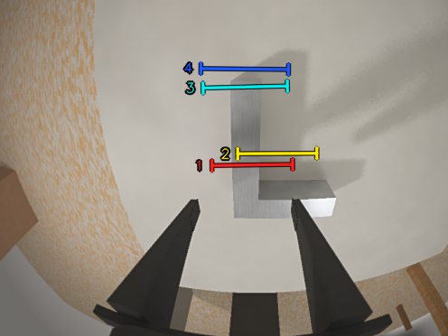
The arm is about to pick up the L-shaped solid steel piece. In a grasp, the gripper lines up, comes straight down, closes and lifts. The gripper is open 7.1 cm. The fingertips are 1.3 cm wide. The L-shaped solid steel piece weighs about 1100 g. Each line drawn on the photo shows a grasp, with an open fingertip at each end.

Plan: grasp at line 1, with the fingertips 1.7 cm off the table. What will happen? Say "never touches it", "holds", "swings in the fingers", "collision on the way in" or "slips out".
holds
